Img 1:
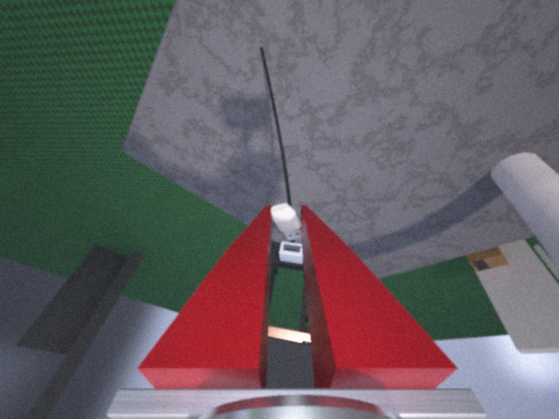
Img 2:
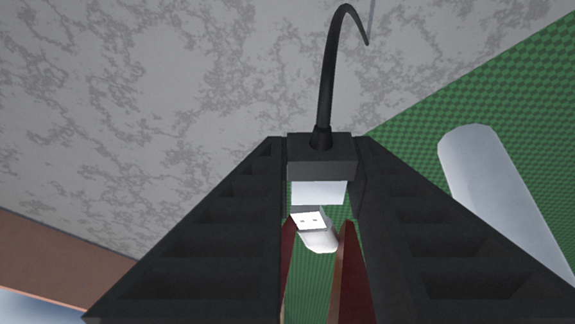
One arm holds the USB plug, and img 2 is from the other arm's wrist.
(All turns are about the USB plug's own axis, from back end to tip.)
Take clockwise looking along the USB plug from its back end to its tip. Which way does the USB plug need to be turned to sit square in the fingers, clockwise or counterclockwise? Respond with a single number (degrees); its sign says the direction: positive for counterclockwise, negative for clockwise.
3.8
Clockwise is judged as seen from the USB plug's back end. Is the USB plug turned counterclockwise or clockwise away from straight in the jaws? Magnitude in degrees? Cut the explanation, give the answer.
clockwise, 3.8 degrees
